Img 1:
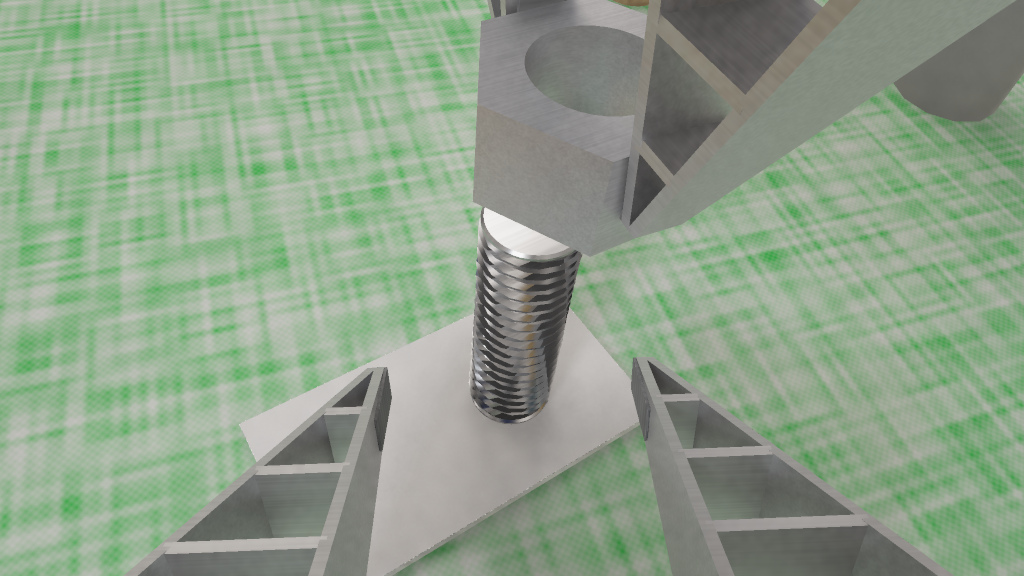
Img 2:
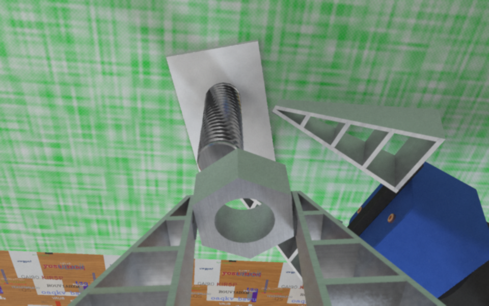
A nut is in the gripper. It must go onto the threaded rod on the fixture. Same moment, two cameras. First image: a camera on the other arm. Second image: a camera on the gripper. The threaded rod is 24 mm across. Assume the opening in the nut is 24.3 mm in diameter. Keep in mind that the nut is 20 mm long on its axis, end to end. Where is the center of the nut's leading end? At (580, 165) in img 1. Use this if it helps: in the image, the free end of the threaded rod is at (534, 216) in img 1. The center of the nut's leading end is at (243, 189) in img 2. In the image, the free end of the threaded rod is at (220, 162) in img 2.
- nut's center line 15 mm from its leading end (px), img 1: (594, 96)
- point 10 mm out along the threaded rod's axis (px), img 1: (539, 182)
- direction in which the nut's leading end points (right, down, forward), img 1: [-0.08, 0.62, 0.78]
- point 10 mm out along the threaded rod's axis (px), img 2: (220, 174)
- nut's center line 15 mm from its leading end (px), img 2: (244, 212)
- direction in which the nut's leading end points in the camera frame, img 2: [-0.03, -0.55, 0.83]
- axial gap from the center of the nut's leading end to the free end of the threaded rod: 23 mm
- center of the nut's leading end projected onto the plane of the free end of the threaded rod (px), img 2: (242, 159)
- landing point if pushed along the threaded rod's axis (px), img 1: (563, 250)
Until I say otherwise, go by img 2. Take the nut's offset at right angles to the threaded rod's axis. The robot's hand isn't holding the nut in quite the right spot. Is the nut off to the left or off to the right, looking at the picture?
It's off to the right.
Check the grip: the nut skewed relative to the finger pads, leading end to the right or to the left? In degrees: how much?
0°
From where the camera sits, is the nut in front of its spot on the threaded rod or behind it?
in front
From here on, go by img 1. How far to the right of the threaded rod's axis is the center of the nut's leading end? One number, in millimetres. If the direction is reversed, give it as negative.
7
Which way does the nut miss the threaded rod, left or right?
right
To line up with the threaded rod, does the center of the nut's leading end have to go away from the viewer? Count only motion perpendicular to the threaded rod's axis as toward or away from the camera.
yes
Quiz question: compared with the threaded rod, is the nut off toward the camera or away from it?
Toward it
